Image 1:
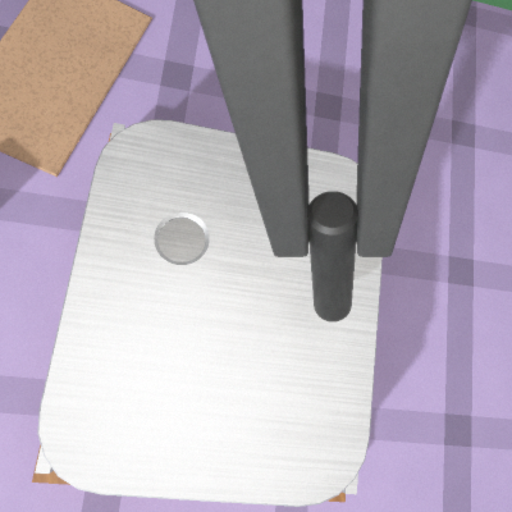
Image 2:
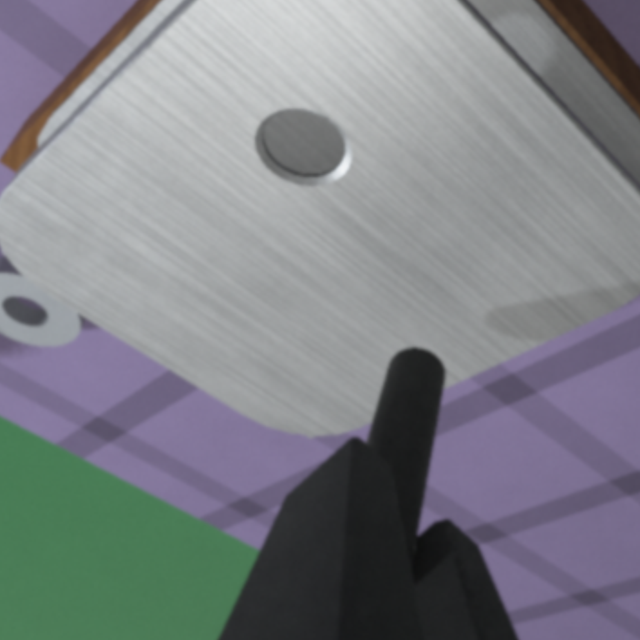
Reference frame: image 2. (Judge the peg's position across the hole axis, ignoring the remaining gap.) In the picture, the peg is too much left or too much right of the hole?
Too much right

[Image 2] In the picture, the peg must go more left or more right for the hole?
More left

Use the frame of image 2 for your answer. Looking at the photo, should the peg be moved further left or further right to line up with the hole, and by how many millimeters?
Further left, 23.9 mm

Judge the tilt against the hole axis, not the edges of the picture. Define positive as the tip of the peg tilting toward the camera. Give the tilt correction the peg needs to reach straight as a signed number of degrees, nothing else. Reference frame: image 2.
20.3

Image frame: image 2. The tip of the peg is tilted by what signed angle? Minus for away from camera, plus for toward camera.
-20.3°

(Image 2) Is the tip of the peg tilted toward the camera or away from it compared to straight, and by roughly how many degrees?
Away from the camera, 20.3°

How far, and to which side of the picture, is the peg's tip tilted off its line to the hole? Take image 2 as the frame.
5.3° to the right

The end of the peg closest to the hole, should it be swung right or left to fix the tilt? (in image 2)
It should be swung left.

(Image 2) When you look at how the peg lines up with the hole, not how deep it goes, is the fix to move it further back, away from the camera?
No
